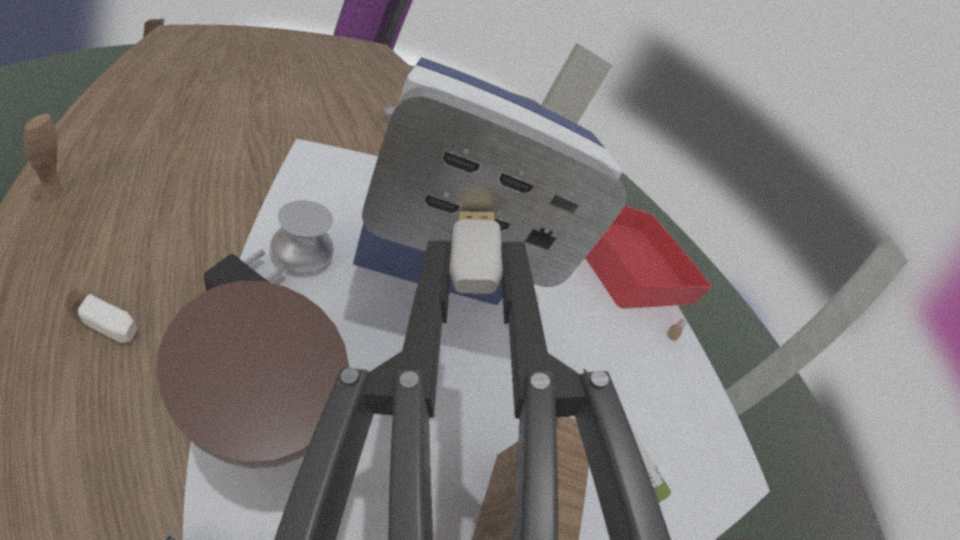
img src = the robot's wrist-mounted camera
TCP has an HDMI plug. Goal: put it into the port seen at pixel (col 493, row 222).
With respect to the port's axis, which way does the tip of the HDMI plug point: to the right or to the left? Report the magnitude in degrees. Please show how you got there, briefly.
Tip at [476, 216]
30 mm back along its center line: [476, 263]
If it were straight, that would be at [479, 264]
The difference has a component of 3.2 px to the left
At about 2.87 px/mm, that's 3.2 / 2.87 = 1.1 mm
Its back end leans asin(1.1 / 30) = 2° that way, so its tip points to the right
Final answer: Right, 2°
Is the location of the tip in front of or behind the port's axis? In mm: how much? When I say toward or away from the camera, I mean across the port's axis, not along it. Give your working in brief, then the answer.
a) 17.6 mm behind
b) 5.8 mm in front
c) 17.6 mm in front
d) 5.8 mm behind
Tip at [476, 216], port at [493, 222]
Gap along the axis ≈ 2.4 mm
Pushed straight in, it lands at [476, 212]
Its miss has a component of 11.2 px toward the viewer
Scale that way ≈ 1.94 px/mm
Offset = 11.2 / 1.94 = 5.8 mm
Final answer: b
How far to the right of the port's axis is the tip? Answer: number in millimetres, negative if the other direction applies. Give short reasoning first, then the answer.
Tip at [476, 216], port at [493, 222]
Gap along the axis ≈ 2.4 mm
Pushed straight in, it lands at [476, 212]
Its miss has a component of 16.0 px to the left
Scale that way ≈ 2.36 px/mm
Offset = 16.0 / 2.36 = 6.8 mm
Final answer: -6.8
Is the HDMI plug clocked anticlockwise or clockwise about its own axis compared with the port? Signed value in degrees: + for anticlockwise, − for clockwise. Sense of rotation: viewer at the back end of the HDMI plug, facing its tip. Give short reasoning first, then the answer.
Across its tip, its midline runs from [459, 215] to [493, 216]
Matched to the port, that would run from [461, 210] to [492, 221]
So it's rolled about 23° anticlockwise
Final answer: 23
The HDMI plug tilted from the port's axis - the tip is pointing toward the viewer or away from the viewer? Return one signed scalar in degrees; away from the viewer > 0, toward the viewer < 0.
1
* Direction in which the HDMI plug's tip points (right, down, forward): [0.00, -0.66, 0.75]
